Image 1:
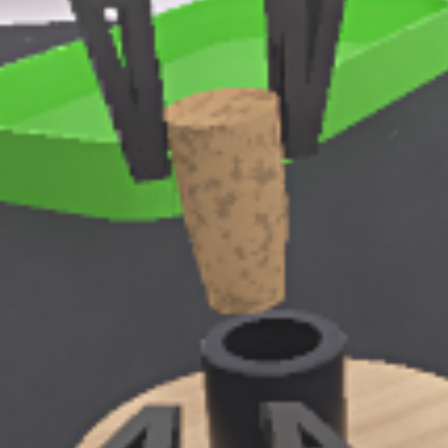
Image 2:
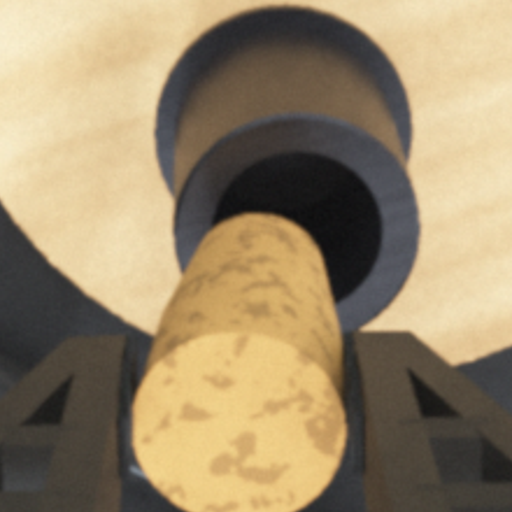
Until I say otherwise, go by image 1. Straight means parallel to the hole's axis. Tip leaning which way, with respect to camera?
Away from the camera.

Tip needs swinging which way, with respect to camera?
Toward the camera.

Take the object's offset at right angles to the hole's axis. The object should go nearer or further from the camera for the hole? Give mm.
Further, 1.7 mm.

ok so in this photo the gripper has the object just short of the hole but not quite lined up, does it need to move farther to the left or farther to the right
farther to the right

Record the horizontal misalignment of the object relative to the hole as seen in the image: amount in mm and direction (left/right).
3.2 mm left

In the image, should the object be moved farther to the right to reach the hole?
Yes

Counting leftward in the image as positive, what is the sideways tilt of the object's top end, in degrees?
4°
